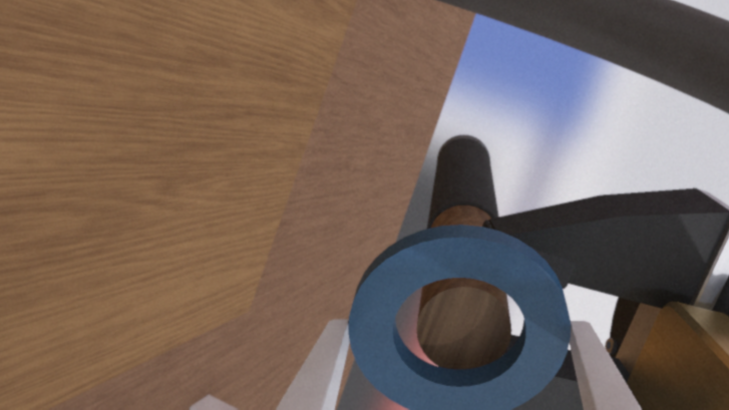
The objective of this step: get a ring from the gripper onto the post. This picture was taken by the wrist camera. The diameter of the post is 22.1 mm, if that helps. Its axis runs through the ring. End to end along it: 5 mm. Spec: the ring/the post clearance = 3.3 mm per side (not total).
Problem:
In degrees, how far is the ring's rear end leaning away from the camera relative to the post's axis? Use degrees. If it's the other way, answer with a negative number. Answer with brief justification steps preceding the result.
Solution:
If it were straight, the ring would be seen about 30° from end-on
It's seen about 38° from end-on
Its rear end leans 38 - 30 = 8° further from the camera, so its leading end points nearer to the camera
=> 8

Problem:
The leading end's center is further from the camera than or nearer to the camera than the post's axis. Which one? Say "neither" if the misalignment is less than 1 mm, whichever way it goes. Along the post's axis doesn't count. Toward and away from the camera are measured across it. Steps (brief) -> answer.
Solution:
Leading end at (459, 318), post at (464, 330)
Gap along the axis ≈ 4.1 mm
Pushed straight on, it lands at (459, 308)
Its miss has a component of 21.8 px nearer to the camera
Scale that way ≈ 3.94 px/mm
Offset = 21.8 / 3.94 = 5.5 mm
=> Nearer

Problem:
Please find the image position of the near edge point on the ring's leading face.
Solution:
(459, 224)

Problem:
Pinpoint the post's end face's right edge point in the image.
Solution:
(511, 331)

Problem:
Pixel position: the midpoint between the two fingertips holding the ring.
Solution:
(459, 327)

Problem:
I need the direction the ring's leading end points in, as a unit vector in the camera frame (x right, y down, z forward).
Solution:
[0.01, -0.35, 0.94]

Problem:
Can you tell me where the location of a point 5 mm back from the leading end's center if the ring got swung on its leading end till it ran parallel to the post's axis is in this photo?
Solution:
(459, 330)

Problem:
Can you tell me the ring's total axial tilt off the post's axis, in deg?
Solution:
8
